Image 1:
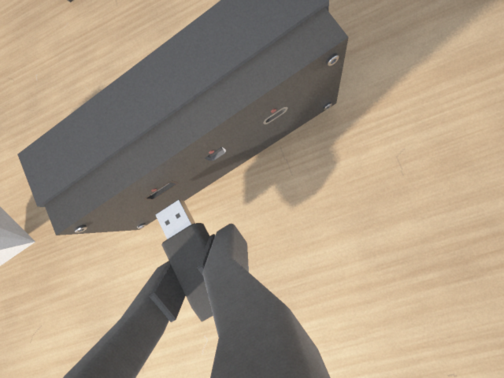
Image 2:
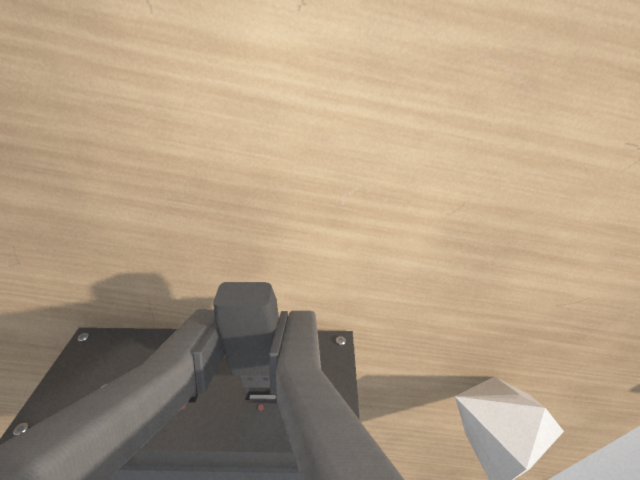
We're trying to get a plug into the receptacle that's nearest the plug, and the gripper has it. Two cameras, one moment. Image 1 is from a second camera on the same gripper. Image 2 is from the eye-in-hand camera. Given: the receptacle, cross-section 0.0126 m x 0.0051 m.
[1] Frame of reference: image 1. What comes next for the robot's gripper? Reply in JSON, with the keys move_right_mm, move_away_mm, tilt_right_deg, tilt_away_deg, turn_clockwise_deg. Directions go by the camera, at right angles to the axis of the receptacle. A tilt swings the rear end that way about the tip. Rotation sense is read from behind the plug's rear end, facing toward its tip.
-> {"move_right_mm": 0.0, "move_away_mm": 0.0, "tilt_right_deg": 0, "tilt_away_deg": 0, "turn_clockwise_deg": 0}
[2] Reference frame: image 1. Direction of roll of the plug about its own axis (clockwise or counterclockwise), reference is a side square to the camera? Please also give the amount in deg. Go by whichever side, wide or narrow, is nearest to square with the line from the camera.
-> 26° counterclockwise
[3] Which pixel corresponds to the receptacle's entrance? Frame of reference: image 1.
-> (161, 190)
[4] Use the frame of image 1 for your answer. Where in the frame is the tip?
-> (169, 207)
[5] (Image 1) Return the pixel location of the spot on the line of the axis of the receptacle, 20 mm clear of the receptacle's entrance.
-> (182, 233)
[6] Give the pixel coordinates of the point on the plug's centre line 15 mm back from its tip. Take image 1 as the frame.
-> (185, 239)
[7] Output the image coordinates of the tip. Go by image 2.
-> (260, 381)
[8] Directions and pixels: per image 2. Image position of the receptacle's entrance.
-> (263, 393)
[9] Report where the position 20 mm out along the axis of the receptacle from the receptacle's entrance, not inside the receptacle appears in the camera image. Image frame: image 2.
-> (256, 362)
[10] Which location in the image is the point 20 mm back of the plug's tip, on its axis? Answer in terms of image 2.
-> (254, 348)
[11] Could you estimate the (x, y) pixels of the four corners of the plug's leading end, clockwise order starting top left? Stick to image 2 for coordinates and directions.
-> (245, 375), (278, 376), (276, 388), (242, 387)
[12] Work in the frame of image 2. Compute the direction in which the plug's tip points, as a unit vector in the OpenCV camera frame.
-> [0.00, 0.79, 0.61]
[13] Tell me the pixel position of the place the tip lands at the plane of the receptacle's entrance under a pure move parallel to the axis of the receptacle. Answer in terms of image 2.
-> (263, 393)
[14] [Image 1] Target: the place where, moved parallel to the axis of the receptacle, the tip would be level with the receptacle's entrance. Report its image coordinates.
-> (161, 190)
